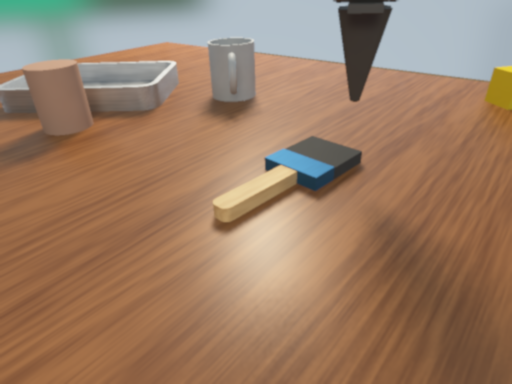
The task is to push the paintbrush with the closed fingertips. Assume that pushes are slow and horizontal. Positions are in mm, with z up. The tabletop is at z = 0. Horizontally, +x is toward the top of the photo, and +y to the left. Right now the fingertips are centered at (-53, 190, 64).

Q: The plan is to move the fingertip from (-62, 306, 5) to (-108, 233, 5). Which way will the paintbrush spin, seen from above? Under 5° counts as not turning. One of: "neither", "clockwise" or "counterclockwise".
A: counterclockwise
